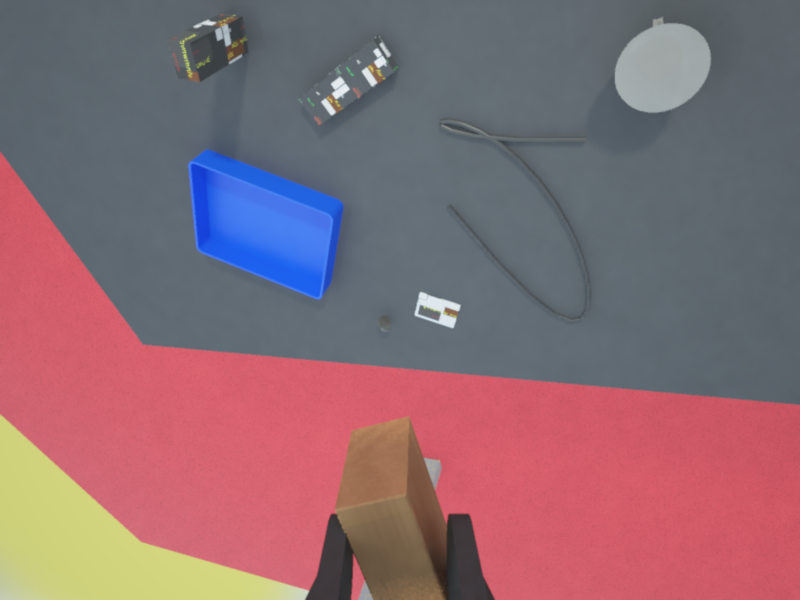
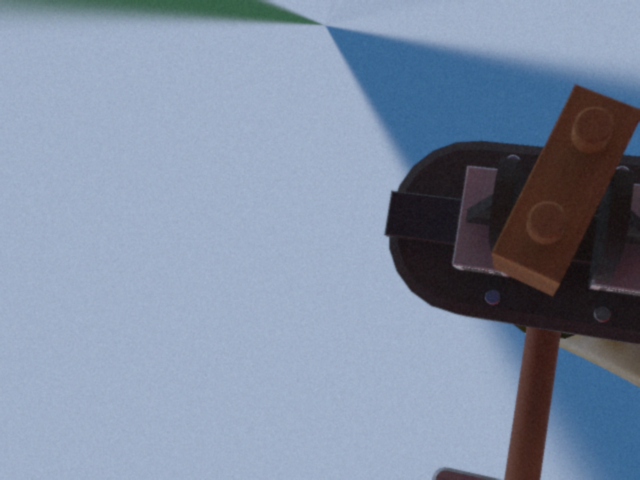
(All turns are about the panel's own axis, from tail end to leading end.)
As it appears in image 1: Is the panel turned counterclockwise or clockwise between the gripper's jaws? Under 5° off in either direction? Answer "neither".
counterclockwise

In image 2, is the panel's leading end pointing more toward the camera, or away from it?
toward

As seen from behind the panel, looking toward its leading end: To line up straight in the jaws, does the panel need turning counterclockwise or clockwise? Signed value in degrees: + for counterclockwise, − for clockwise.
-17

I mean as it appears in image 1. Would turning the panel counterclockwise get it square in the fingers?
no
